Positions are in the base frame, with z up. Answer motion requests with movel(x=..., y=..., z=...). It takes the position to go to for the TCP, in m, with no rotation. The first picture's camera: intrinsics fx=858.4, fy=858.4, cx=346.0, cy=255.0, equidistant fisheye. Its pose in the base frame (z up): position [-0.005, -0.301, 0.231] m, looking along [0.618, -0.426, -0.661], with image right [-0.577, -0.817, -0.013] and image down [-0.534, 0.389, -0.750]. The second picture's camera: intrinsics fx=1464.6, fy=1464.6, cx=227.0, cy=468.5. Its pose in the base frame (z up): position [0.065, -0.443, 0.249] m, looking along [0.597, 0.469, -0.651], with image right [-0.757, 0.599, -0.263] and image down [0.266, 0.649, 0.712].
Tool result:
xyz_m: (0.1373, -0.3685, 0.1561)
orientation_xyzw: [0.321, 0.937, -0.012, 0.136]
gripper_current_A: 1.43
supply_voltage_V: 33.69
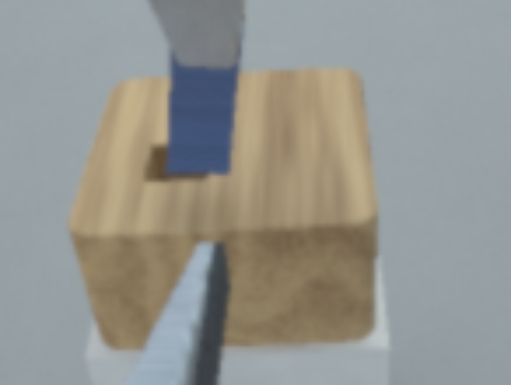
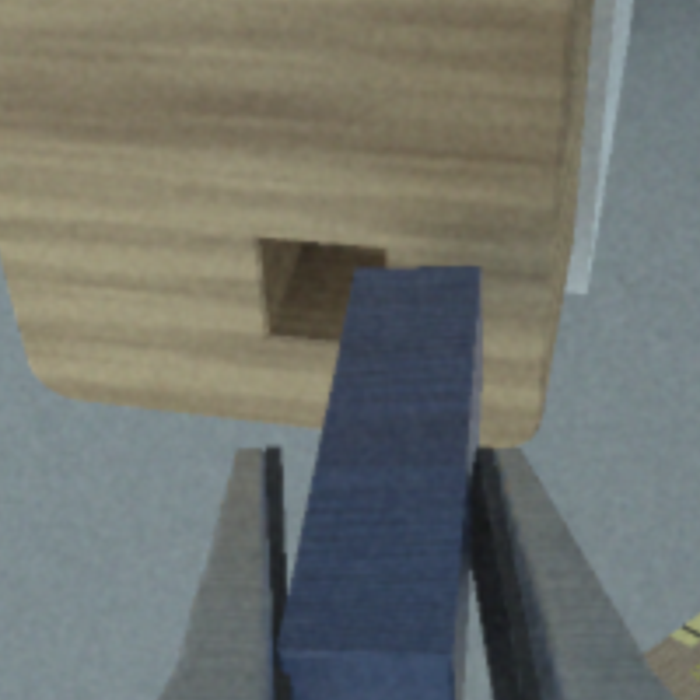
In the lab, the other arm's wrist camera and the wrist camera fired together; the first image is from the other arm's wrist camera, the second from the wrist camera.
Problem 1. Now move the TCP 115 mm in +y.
movel(x=0.1373, y=-0.2535, z=0.1561)
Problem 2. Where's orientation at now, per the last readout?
[0.321, 0.937, -0.012, 0.136]
